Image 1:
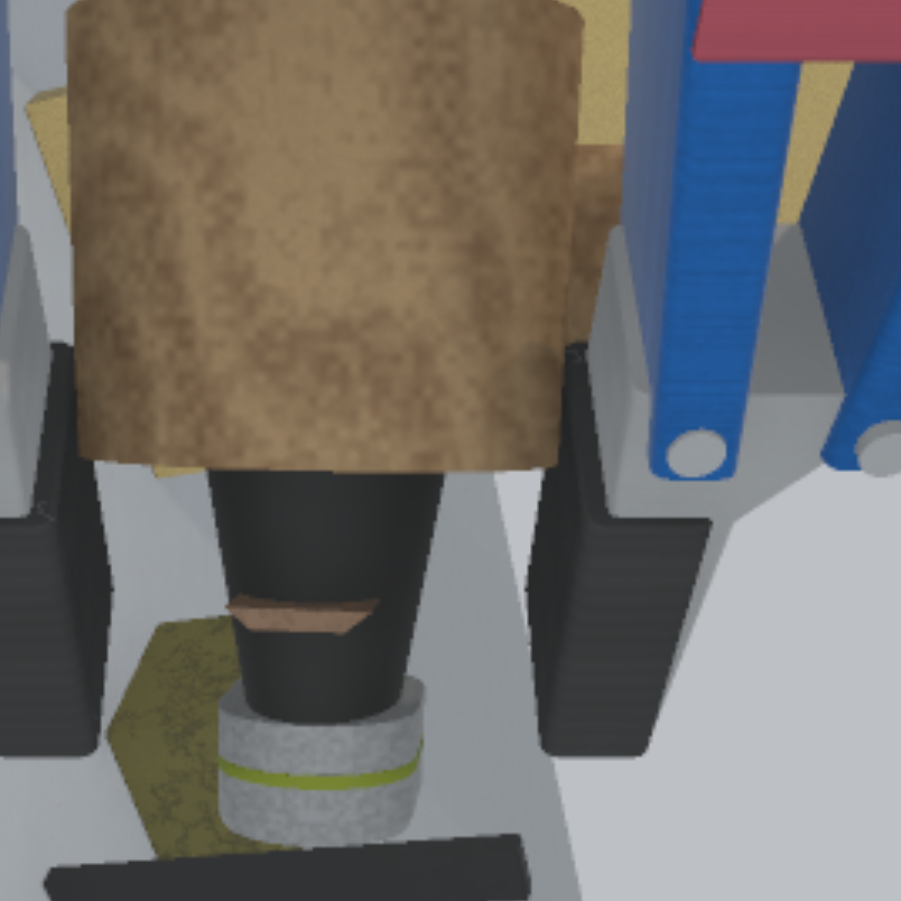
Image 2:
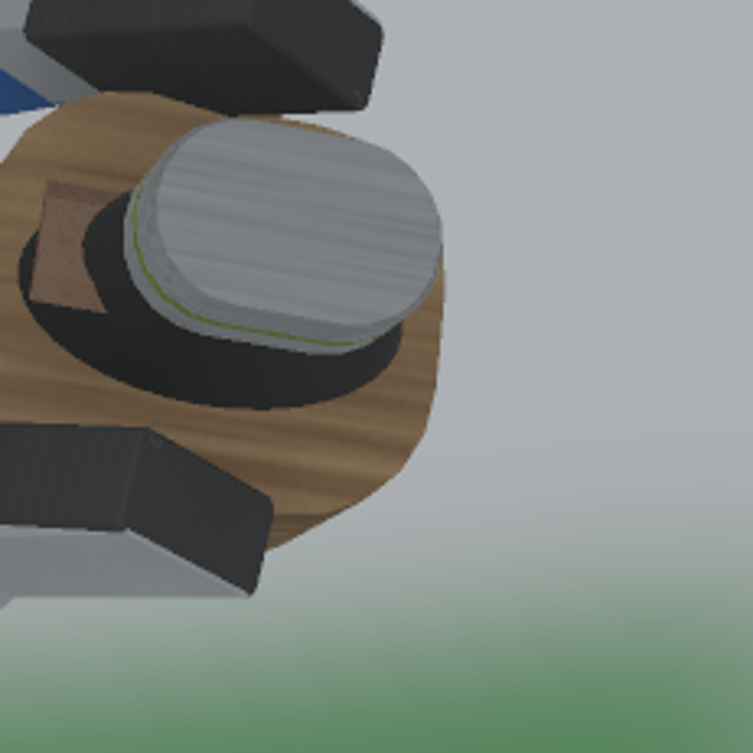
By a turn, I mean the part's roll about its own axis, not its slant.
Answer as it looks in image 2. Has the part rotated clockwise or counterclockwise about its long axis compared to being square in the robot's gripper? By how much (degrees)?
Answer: Counterclockwise, 7.0°
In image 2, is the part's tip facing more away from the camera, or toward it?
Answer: Toward
